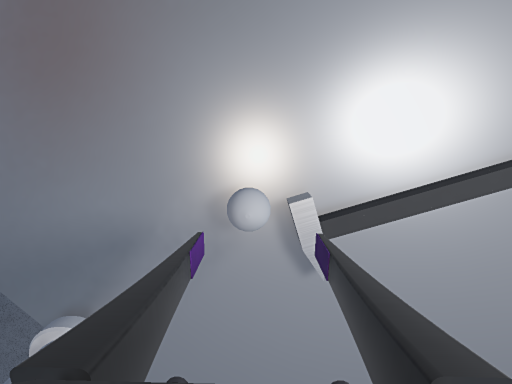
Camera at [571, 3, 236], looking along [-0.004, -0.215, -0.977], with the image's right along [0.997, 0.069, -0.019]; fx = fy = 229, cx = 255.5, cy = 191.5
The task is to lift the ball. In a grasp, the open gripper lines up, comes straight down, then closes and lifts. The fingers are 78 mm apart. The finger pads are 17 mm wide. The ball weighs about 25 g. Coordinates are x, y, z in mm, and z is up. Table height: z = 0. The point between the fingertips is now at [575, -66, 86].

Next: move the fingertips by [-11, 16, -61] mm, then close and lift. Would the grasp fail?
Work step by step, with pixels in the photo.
Open fingertips: [208, 199] and [290, 200]
Their height above the table: 26 mm
Way in: clear.
The fingers overlap it by 17 mm from their tips.
Width at the pads: 40 mm
Once gripped, the pads press on it about 10° from head-on.
Weight: about 25 g
Center of mass: [248, 209], 11 mm horizontally from the middle of where it's gripped
The pads can hold that.
Answer: No

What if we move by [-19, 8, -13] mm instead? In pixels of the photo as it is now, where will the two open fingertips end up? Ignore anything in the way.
[183, 223] and [286, 224]

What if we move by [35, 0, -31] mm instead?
[255, 230] and [348, 231]

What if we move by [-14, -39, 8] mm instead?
[180, 297] and [290, 299]

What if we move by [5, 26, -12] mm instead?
[215, 203] and [322, 204]
